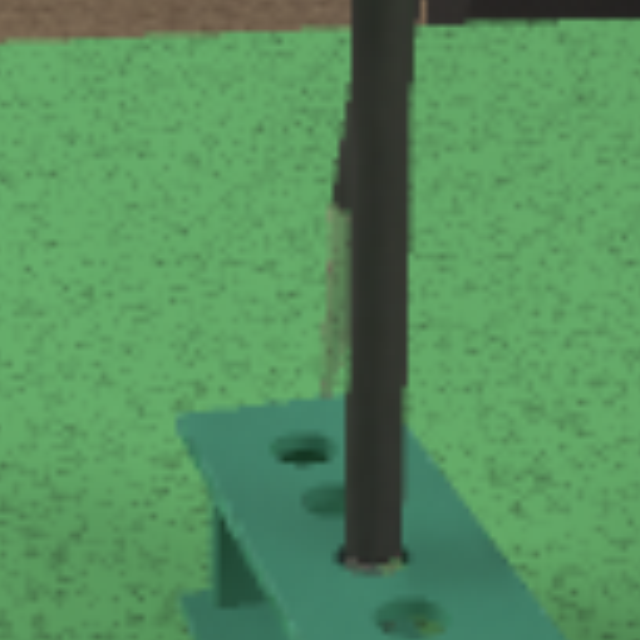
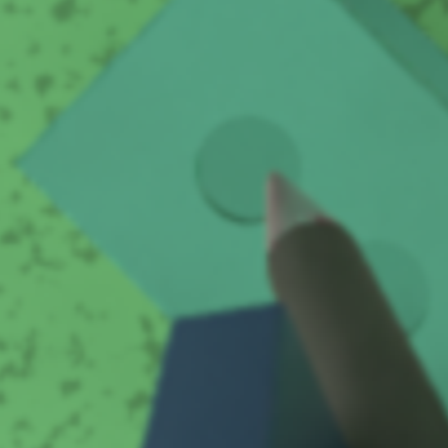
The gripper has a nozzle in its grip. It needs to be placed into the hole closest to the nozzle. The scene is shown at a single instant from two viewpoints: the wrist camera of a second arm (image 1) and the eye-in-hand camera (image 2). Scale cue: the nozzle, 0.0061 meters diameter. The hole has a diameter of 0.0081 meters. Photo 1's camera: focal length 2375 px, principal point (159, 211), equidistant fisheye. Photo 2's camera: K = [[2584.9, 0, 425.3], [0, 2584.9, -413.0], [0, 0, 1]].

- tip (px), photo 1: (325, 397)
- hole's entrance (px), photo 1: (303, 448)
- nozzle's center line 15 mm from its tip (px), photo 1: (345, 284)
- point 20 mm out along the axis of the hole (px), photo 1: (304, 288)
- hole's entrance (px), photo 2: (248, 169)
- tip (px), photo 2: (275, 178)
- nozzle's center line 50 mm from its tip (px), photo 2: (366, 381)
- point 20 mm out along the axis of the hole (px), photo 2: (220, 218)
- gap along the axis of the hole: 7.0 mm
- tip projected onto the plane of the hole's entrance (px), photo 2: (283, 163)
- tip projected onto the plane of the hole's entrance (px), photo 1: (325, 452)

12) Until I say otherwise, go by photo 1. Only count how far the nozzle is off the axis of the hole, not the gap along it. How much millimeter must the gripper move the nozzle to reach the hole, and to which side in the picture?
2.5 mm to the left

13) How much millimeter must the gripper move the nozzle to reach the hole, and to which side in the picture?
2.5 mm to the left

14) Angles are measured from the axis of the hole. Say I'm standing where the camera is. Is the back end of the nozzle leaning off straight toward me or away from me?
Toward

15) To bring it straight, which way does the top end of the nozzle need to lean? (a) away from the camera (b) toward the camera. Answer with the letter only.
a
